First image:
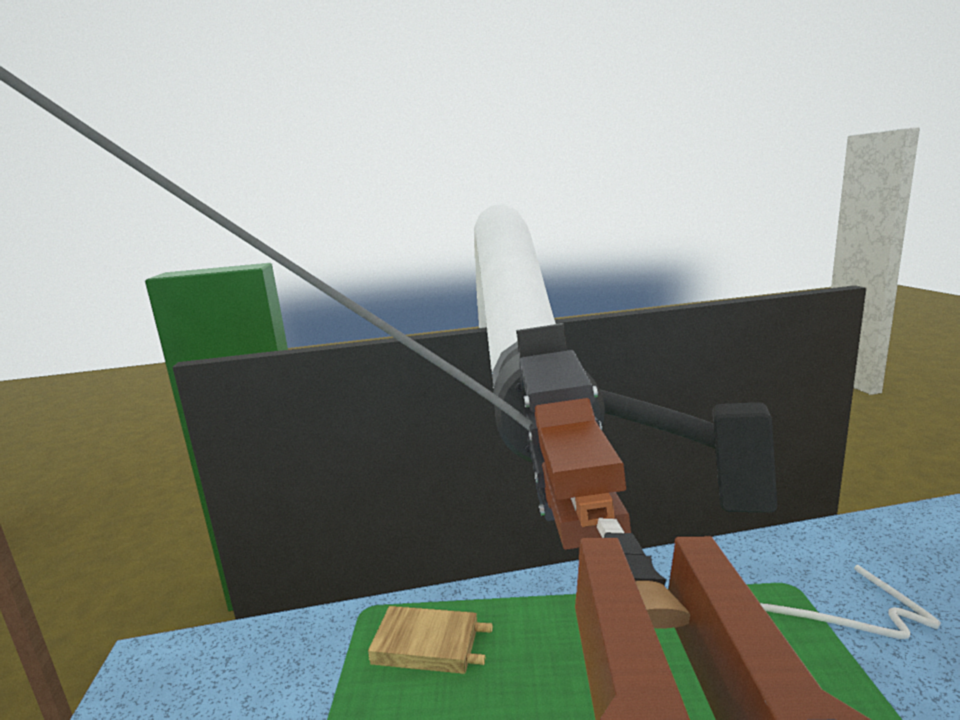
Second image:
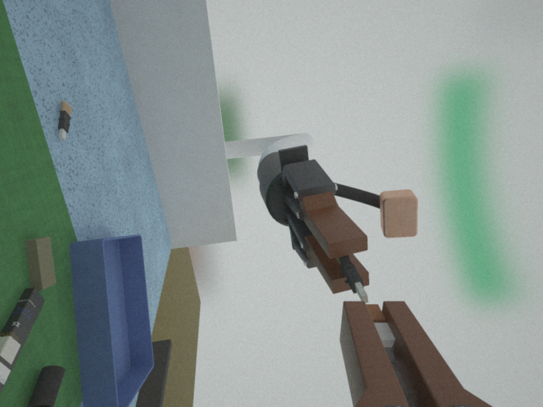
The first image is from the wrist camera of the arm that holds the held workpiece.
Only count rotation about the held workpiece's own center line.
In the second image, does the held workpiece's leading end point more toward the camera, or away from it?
toward
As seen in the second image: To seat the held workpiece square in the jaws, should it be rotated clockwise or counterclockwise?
clockwise
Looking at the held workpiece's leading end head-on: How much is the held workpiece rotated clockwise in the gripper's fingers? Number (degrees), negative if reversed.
-6.5
